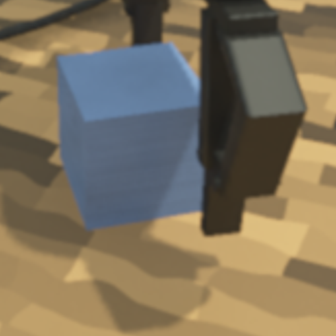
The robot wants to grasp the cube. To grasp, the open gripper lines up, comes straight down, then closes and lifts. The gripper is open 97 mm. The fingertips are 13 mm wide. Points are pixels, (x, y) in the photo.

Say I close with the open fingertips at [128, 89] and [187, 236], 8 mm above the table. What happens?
It's held firmly, and lifts cleanly.
